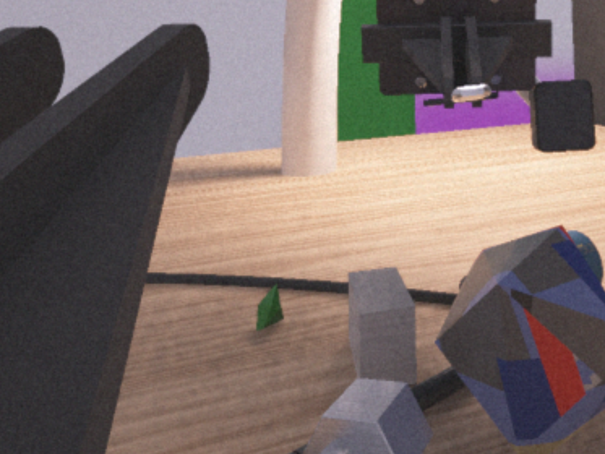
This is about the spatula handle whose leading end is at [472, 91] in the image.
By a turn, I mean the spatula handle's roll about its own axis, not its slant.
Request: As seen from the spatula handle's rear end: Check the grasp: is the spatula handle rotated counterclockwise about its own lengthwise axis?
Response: No
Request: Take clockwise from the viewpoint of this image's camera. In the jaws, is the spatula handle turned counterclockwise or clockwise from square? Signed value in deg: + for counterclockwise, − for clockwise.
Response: 4.0
